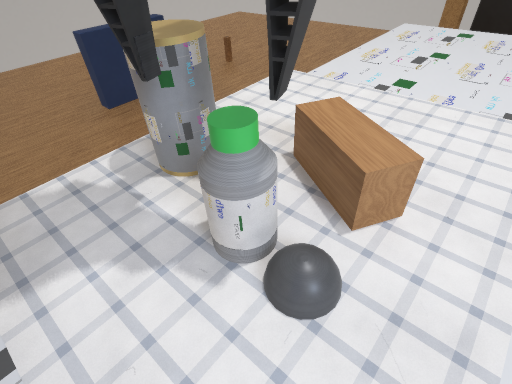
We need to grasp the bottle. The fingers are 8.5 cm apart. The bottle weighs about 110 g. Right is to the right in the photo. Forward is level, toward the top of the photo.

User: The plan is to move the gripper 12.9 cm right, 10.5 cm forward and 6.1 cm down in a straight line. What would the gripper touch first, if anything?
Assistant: Nothing
